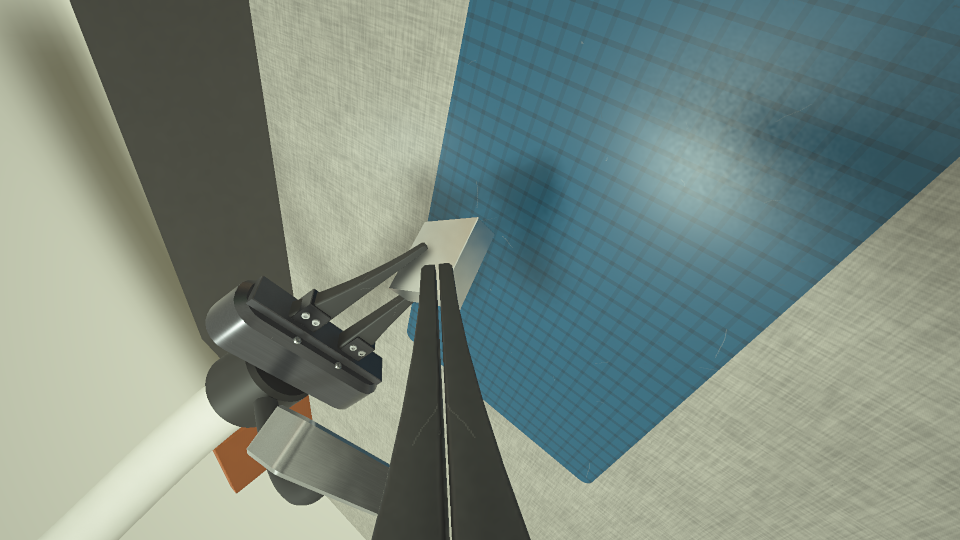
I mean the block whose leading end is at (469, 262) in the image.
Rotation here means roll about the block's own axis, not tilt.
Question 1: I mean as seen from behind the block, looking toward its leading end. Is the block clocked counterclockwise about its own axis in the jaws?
No
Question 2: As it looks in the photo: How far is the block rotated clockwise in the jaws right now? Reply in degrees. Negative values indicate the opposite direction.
-6.6
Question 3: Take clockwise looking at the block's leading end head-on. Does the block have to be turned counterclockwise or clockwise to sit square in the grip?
Clockwise
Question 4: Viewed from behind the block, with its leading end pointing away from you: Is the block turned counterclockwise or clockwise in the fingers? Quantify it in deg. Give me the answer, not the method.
6.6° clockwise
